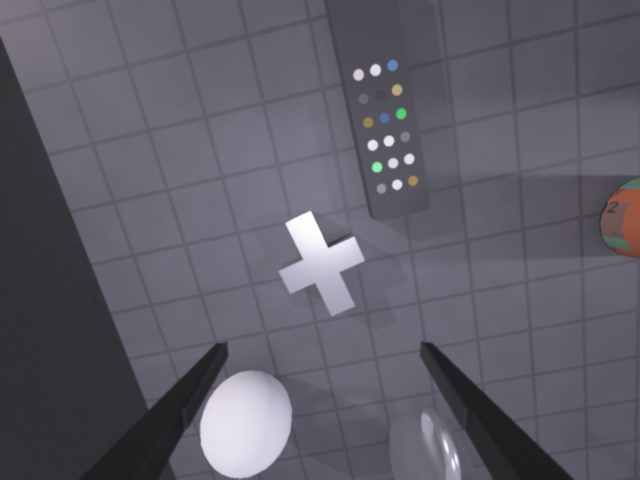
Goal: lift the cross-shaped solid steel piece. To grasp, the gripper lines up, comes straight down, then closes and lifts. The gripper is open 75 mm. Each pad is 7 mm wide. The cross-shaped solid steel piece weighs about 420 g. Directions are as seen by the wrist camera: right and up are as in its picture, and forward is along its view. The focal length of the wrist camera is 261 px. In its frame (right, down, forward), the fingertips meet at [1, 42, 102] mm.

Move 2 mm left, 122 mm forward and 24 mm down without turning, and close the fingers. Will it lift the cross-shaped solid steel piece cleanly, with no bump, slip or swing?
No

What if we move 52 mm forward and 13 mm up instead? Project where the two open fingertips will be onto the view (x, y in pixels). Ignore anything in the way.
[259, 290] and [387, 290]

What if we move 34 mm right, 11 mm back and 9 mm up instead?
[312, 334] and [528, 334]

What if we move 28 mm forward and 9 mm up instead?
[248, 307] and [398, 306]

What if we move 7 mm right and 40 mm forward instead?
[267, 318] and [405, 317]
